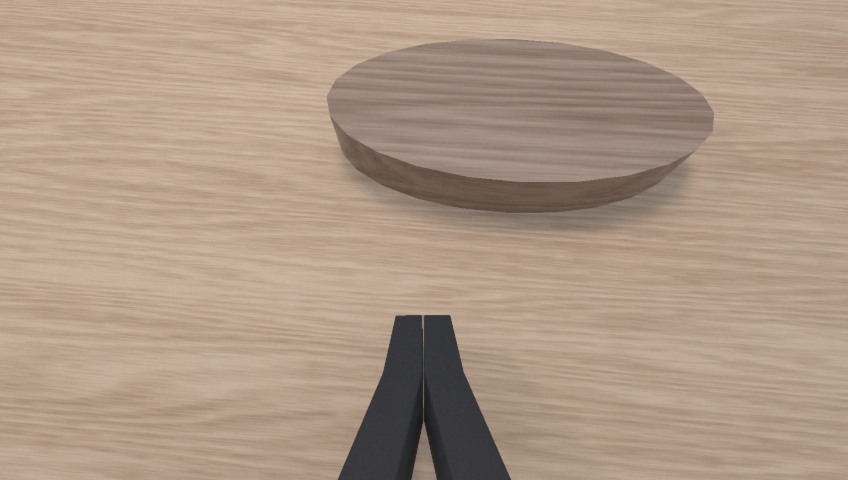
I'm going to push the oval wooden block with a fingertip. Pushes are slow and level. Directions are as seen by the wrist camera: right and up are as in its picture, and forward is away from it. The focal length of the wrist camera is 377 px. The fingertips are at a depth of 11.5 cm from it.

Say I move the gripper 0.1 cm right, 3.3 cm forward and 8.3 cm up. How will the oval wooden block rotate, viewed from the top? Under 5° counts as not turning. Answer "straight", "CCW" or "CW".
CW

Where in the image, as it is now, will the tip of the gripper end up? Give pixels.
[427, 107]

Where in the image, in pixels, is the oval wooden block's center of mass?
[511, 125]
